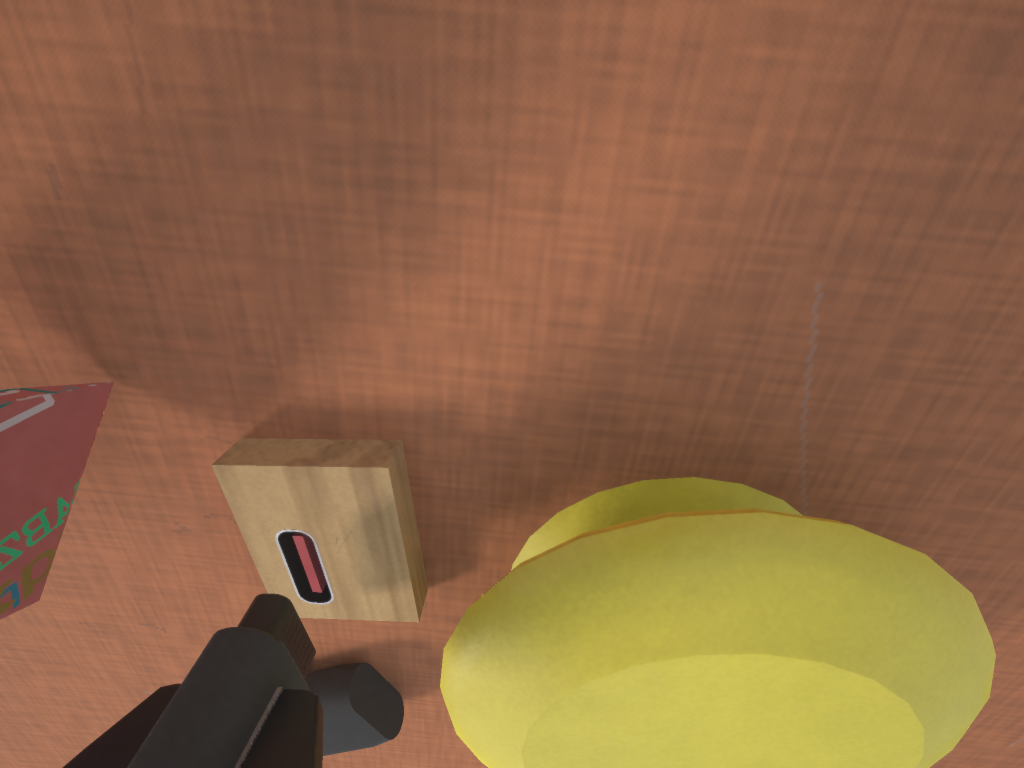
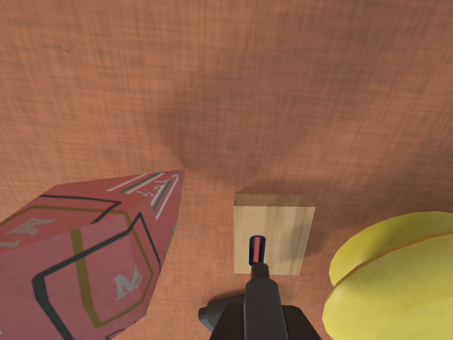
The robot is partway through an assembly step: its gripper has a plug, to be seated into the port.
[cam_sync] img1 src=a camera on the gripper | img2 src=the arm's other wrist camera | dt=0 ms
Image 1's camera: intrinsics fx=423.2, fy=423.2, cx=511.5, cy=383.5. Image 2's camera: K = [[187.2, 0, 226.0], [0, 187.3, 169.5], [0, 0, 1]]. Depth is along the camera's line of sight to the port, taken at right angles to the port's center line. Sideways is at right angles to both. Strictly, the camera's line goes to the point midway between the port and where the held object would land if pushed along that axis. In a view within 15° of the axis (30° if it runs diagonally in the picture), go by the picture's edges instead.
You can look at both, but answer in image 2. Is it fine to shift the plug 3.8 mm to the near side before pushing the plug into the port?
No. Tilt the plug's rear end 4° to the near side, pivoting on its tip. Then make that move, and push it straight in.
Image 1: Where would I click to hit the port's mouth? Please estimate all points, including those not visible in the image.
(305, 568)
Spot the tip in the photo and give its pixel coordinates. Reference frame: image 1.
(287, 625)
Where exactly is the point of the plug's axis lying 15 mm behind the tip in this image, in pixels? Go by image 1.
(235, 729)
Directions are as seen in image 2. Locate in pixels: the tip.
(258, 277)
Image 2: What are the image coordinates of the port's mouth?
(256, 251)
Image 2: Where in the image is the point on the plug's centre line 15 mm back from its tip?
(262, 322)
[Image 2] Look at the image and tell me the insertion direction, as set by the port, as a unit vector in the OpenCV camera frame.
[0.06, -0.46, 0.89]
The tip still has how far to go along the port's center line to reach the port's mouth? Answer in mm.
8.7 mm
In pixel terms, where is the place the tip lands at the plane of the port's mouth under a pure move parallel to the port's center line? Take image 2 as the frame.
(256, 257)
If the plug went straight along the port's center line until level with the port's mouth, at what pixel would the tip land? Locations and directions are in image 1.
(311, 582)
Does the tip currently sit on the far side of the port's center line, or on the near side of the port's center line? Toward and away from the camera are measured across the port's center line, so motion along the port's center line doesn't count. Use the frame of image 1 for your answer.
far side
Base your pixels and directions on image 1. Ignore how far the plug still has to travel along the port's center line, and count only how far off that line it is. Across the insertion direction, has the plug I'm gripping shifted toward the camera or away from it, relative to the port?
It has shifted away from the camera.
